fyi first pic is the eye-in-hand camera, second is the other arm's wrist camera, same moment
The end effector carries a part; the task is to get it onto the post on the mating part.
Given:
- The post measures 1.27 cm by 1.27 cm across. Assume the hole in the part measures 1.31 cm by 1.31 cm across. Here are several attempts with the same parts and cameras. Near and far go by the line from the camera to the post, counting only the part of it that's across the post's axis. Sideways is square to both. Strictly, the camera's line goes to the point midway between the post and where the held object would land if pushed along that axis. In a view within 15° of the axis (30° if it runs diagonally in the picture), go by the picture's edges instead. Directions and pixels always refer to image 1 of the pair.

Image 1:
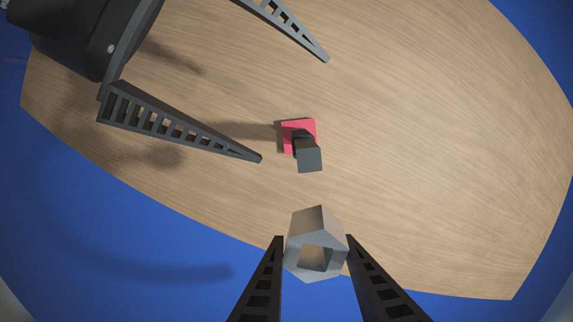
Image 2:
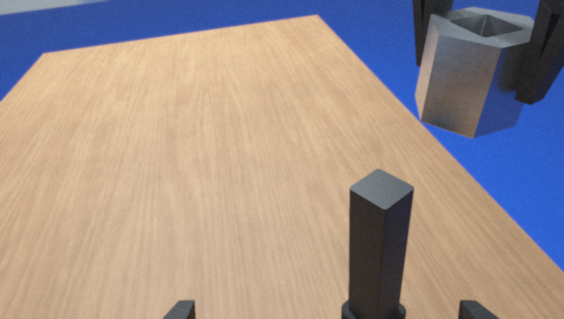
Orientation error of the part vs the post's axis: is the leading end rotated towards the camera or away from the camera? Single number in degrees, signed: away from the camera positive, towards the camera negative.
0.0

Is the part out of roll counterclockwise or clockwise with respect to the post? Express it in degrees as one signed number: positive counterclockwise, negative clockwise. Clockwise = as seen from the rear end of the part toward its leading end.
-18.3

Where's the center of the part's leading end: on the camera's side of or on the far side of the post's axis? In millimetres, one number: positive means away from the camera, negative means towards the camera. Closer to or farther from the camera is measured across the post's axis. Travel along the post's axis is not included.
+34

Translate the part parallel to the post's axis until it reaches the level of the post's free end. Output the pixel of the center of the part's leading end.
[312, 221]

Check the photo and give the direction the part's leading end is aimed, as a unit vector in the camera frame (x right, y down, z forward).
[0.08, -0.19, 0.98]

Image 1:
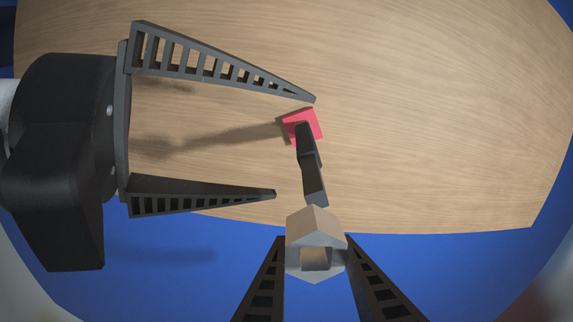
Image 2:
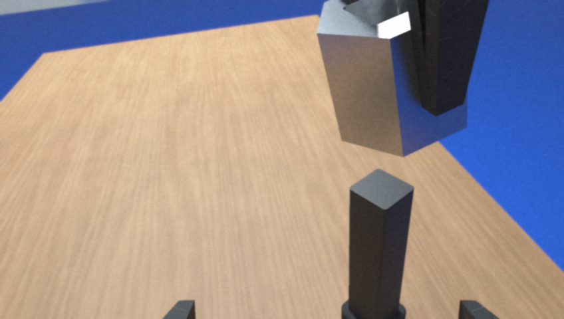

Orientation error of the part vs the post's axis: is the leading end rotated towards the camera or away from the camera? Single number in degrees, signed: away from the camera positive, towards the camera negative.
+11.2

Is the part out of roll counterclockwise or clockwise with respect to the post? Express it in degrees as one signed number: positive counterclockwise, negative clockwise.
-20.6

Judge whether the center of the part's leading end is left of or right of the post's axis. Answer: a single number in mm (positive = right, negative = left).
-5

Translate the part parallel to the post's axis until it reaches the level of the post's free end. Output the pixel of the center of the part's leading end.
[308, 201]

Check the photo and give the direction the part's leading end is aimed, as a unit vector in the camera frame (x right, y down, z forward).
[0.00, -0.22, 0.98]

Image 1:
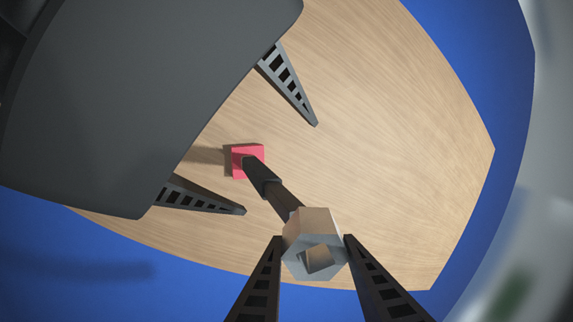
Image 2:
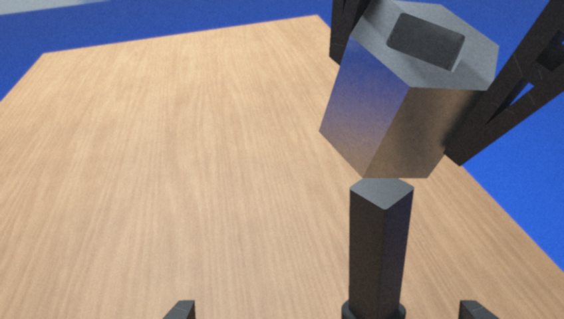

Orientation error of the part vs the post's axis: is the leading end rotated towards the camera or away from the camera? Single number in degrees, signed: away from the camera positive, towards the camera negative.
+13.7

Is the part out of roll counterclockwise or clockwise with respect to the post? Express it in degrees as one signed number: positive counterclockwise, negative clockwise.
+26.6

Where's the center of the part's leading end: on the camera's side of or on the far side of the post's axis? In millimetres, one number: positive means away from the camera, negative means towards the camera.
-6

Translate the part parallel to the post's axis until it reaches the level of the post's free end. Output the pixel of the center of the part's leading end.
[295, 212]

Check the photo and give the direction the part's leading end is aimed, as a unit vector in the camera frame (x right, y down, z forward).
[0.00, -0.22, 0.98]

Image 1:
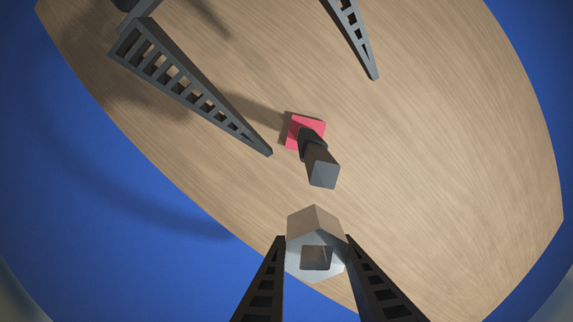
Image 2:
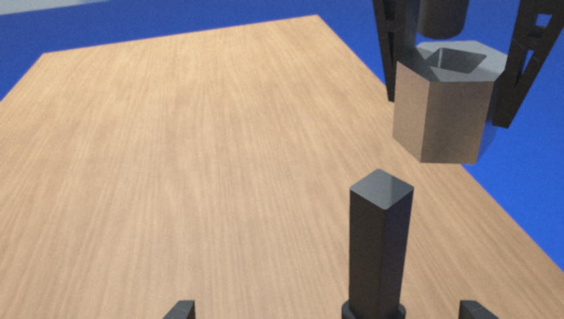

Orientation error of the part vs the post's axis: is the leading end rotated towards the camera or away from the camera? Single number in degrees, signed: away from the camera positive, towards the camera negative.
+2.1

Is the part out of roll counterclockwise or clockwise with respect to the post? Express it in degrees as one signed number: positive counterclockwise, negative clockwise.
+9.3

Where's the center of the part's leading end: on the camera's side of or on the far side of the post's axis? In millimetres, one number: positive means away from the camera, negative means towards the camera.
+26

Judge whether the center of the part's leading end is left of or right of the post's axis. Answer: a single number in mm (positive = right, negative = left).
-14

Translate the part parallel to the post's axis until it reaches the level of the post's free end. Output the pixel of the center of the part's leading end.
[311, 228]

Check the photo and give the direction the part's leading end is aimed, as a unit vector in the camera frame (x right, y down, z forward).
[0.00, -0.18, 0.98]

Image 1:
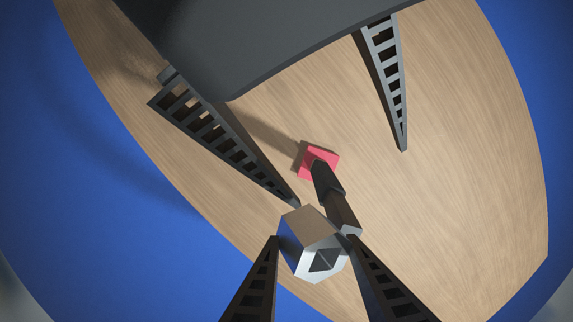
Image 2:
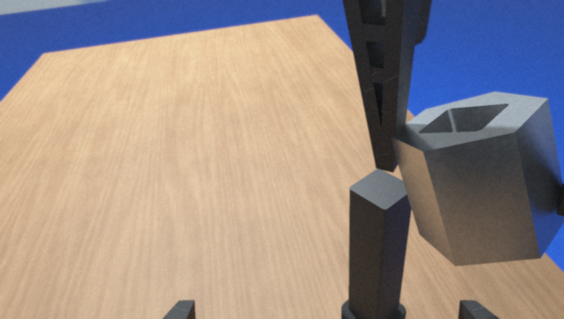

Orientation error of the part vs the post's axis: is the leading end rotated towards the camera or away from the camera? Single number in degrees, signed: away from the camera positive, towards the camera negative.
-12.1

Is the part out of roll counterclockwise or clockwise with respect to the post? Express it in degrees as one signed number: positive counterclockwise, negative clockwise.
+4.1

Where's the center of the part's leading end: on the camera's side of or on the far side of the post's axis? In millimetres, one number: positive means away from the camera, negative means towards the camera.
-16

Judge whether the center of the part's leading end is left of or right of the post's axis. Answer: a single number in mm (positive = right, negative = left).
-24

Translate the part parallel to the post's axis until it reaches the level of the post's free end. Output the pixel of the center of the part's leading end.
[300, 223]

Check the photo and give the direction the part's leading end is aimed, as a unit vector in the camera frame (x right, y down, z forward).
[-0.38, -0.30, 0.88]

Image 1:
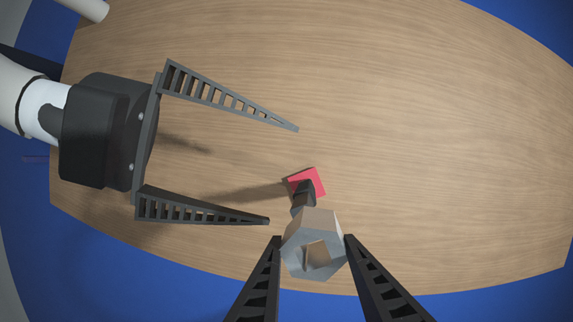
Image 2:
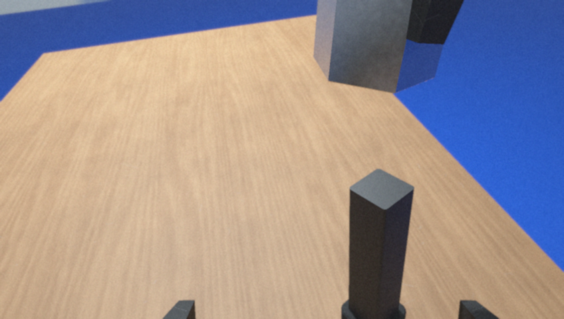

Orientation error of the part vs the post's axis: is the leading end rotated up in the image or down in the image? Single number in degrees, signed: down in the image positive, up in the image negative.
-6.9

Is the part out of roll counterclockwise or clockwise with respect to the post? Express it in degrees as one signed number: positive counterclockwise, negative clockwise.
-0.3

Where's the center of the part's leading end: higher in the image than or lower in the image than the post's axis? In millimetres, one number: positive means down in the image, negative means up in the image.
0

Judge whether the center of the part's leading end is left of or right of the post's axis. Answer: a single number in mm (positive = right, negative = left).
+8

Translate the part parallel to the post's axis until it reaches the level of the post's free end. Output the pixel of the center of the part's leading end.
[314, 215]

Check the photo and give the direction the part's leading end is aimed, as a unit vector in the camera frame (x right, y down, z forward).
[0.12, -0.12, 0.99]
